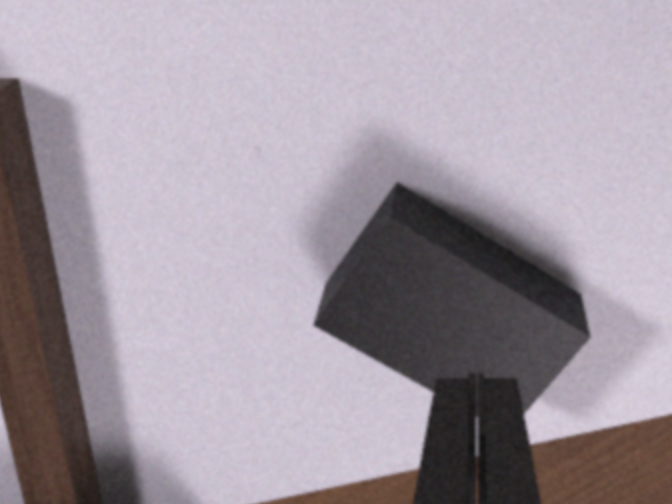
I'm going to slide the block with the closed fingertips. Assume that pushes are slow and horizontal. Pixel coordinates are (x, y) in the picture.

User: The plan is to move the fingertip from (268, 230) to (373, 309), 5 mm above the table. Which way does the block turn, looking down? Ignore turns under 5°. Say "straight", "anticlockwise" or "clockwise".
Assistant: anticlockwise
